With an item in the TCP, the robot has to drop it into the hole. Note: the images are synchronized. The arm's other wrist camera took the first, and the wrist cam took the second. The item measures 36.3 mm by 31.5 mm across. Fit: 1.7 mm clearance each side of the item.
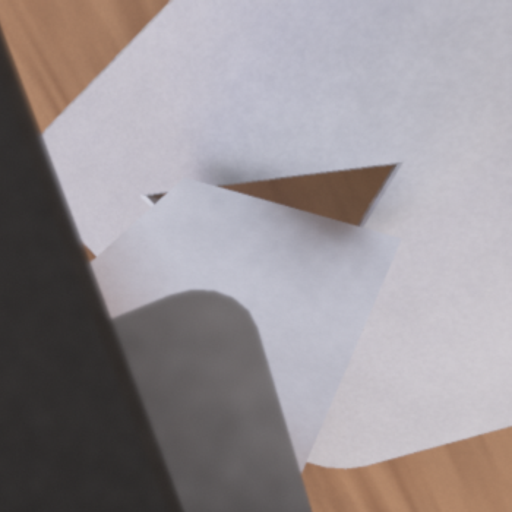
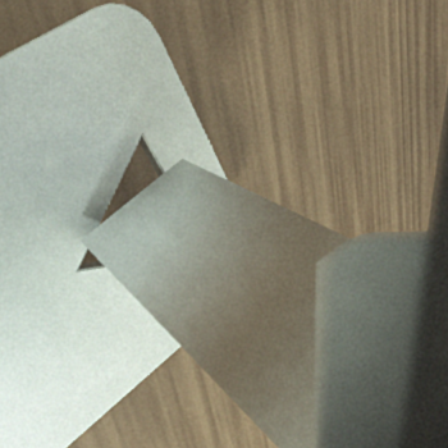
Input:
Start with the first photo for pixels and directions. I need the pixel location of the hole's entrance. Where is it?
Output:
(268, 242)
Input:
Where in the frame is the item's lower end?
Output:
(267, 256)
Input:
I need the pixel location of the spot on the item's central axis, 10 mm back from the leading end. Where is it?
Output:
(252, 278)
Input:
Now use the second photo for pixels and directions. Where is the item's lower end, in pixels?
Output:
(150, 223)
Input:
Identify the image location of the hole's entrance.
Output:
(146, 220)
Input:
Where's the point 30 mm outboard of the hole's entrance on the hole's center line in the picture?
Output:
(197, 241)
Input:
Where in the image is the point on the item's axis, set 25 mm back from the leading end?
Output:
(193, 256)
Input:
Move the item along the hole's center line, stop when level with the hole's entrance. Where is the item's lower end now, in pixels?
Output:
(142, 220)
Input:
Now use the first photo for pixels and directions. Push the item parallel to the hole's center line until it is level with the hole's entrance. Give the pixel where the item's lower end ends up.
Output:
(274, 241)
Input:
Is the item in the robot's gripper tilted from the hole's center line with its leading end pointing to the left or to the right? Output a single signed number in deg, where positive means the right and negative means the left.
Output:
+4.2
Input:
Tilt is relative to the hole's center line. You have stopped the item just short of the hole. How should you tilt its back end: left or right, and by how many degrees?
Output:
Right, 4.2°
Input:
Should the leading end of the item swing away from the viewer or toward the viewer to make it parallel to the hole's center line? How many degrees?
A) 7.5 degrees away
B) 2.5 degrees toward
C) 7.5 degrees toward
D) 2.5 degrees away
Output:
C
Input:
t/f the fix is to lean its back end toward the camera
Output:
false
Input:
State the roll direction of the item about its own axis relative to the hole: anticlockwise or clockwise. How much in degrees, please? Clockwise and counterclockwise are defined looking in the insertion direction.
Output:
24.3 degrees clockwise
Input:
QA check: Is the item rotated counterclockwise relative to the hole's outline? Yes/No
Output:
No
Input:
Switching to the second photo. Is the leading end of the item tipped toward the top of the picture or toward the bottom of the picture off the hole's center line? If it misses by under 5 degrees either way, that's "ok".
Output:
Up
